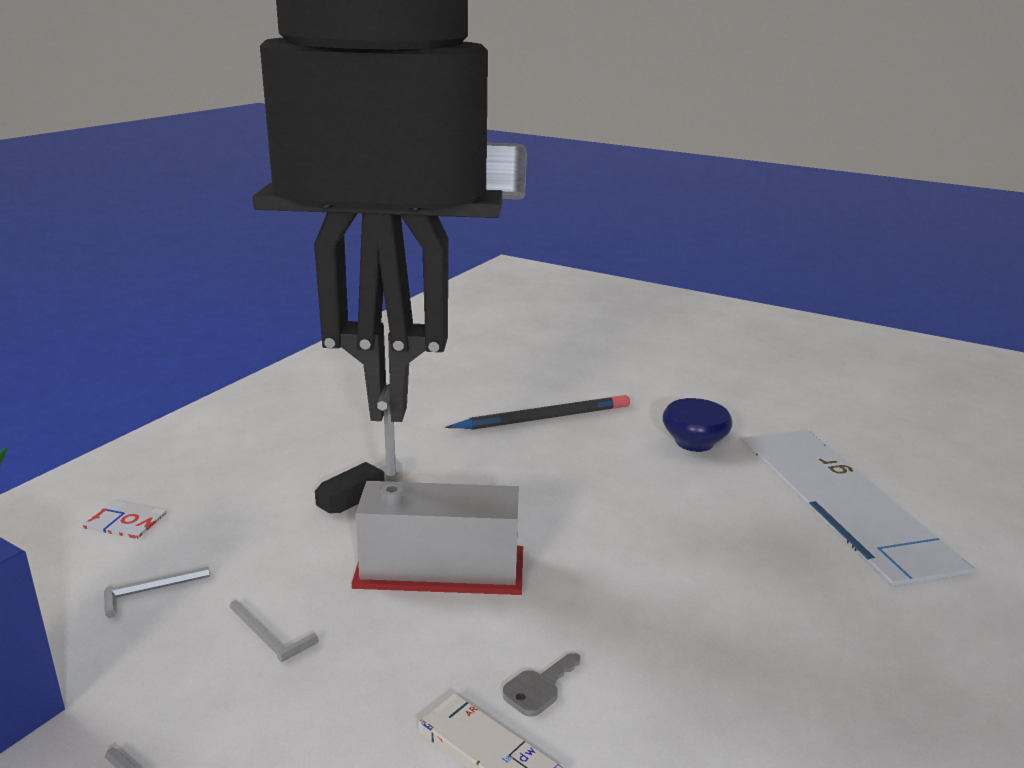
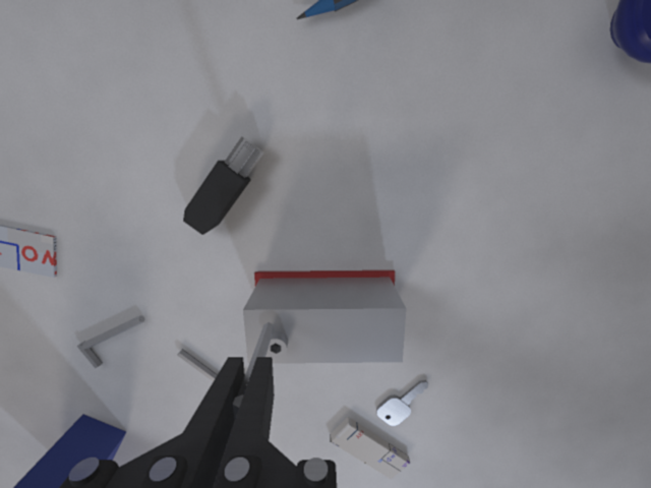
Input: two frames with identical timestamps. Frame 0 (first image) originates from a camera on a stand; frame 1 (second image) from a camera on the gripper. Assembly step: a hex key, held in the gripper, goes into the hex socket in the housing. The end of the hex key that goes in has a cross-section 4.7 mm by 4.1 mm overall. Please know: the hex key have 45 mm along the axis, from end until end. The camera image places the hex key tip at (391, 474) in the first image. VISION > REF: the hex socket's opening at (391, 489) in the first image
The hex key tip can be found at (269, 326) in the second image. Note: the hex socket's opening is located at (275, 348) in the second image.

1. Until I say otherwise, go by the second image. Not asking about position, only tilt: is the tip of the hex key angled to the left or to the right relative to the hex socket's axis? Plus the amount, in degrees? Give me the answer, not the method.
0°
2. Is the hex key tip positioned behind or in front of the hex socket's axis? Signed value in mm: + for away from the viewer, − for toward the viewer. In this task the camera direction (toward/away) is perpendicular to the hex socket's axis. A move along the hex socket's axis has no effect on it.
-10.3
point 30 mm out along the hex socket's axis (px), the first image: (389, 430)
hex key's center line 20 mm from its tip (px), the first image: (389, 436)
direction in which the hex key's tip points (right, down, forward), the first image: [-0.02, 0.91, 0.42]
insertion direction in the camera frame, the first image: [-0.02, 0.91, 0.42]
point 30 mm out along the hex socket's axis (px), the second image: (261, 402)
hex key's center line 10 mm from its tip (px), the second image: (264, 340)
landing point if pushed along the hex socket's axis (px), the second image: (269, 325)
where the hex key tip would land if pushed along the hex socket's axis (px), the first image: (391, 476)
